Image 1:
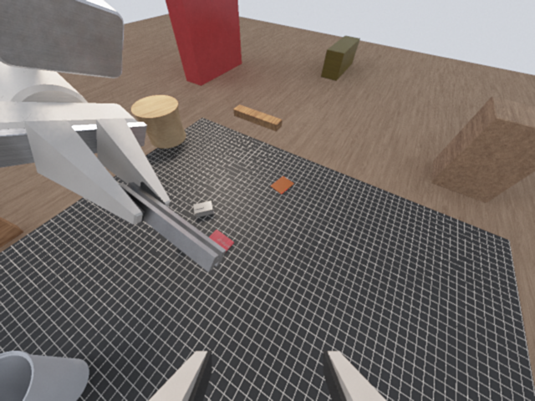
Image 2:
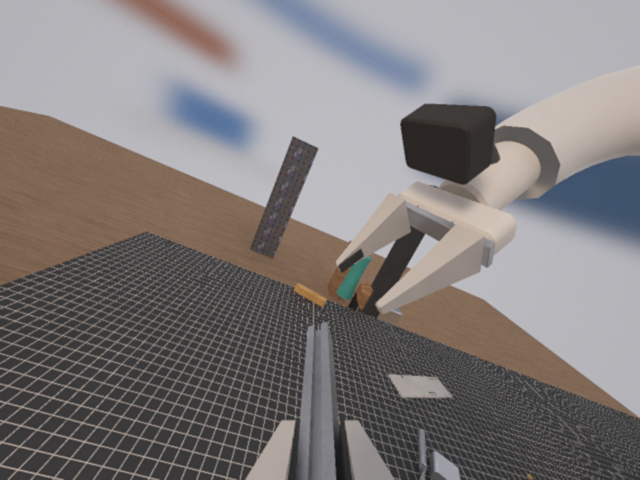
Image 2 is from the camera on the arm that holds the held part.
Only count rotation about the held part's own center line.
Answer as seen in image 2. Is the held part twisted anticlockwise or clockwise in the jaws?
anticlockwise
